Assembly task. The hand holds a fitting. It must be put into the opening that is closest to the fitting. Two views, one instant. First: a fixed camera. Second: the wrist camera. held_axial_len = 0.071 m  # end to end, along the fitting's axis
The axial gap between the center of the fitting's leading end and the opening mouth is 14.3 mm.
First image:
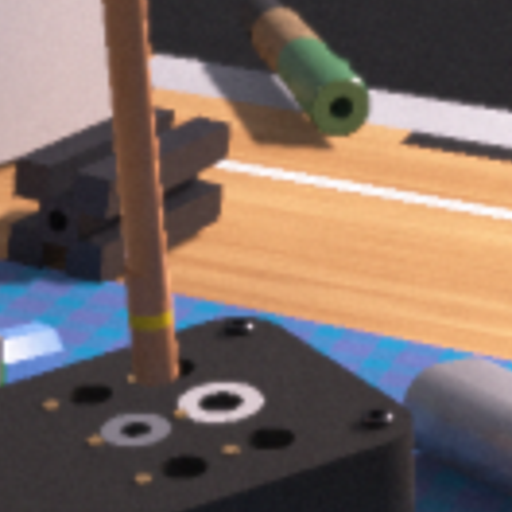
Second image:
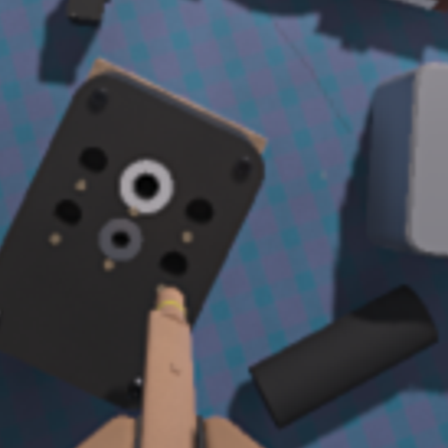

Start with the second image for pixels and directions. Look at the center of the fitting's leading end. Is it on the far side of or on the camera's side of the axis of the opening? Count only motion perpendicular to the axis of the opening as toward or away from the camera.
Far side

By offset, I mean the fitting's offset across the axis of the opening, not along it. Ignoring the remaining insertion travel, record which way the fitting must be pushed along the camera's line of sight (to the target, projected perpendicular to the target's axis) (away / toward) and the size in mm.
Toward, 3 mm
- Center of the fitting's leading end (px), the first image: (155, 376)
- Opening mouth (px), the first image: (183, 467)
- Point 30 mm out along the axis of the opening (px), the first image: (168, 250)
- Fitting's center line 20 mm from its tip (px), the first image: (142, 227)
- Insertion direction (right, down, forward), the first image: [0.13, 0.85, 0.51]
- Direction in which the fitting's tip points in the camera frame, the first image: [0.14, 0.84, 0.52]
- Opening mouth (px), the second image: (173, 265)
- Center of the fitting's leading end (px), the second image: (169, 301)
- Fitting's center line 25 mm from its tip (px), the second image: (169, 350)
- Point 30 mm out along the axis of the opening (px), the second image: (174, 310)
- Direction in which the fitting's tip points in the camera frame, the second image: [0.00, -0.02, 1.00]
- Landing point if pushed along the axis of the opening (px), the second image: (169, 280)
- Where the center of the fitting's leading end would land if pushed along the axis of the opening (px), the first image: (163, 477)

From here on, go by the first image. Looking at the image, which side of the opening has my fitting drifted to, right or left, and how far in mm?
Left, 3 mm

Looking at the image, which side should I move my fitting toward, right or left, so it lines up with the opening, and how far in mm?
Right, 3 mm
